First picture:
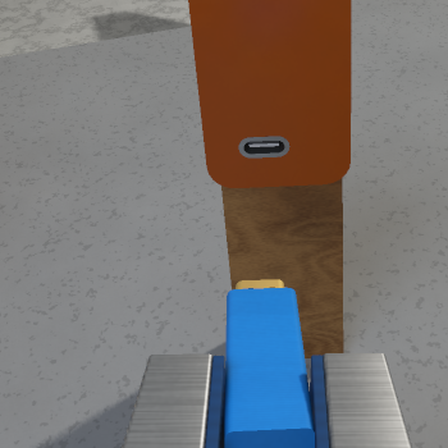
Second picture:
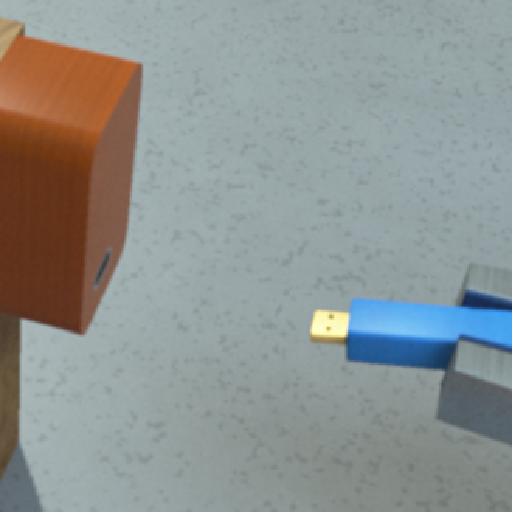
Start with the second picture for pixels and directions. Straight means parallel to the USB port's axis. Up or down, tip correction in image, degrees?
Up 10°

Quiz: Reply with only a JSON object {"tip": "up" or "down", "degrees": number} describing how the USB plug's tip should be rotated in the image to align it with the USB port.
{"tip": "up", "degrees": 10}

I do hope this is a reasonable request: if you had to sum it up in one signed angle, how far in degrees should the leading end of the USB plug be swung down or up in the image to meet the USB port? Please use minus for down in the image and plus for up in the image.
+10°

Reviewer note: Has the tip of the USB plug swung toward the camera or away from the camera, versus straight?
The tip has swung 6° away from the camera.

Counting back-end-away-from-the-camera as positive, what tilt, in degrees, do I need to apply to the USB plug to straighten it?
6 degrees
